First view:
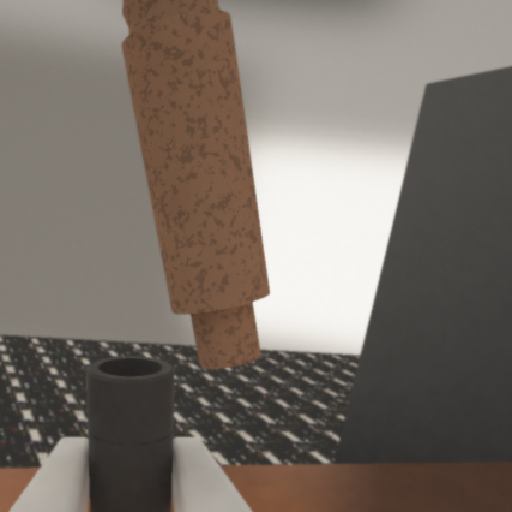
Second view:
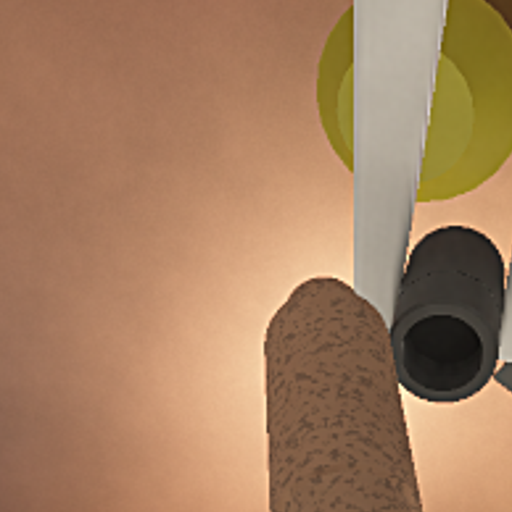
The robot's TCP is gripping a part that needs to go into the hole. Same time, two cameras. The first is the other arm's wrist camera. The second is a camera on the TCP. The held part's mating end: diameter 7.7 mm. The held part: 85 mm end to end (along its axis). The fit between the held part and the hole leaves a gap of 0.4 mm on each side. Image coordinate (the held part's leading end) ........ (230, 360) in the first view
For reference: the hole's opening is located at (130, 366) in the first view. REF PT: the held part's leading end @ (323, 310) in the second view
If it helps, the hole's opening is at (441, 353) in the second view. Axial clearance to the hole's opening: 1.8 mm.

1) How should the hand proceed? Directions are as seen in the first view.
Tilt the part's rear end 12 degrees right and 3 degrees towards the camera, pivoting on its tip. Move the part 12.7 mm left and 2.1 mm away from the camera. Then push it straight in.
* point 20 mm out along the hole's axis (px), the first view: (130, 206)
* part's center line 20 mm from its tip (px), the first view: (202, 194)
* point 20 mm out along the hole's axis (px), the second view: (426, 442)
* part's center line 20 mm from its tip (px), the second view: (334, 413)
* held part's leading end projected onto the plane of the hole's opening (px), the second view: (325, 303)
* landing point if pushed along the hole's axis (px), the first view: (229, 373)
